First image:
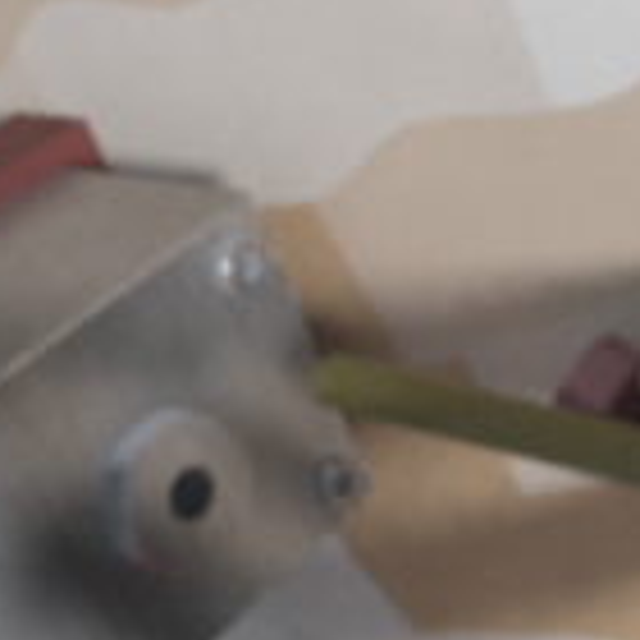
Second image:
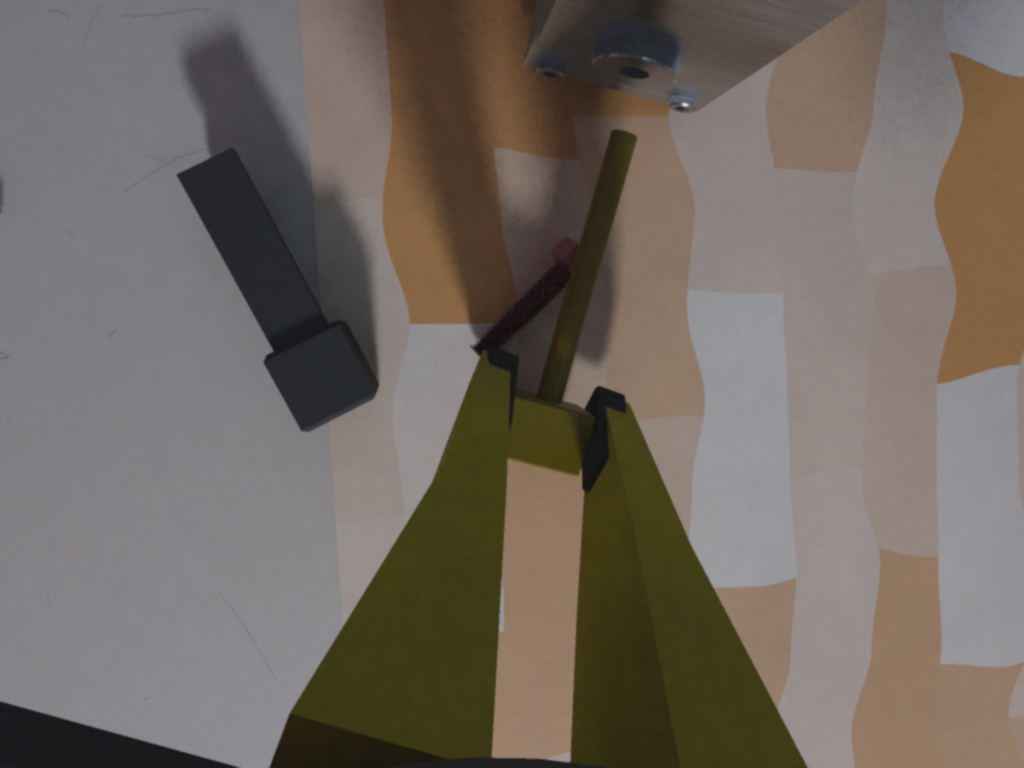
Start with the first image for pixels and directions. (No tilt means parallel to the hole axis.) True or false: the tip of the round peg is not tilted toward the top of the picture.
False
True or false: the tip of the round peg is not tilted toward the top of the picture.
False
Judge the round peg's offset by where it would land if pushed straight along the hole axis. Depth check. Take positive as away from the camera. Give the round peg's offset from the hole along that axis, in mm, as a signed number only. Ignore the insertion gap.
+8
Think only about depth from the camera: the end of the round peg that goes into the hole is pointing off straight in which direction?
Toward the camera
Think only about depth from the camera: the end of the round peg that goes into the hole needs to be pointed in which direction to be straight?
Away from the camera
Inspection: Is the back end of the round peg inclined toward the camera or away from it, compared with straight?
The back end is inclined 3° away from the camera.
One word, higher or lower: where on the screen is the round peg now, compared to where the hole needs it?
higher
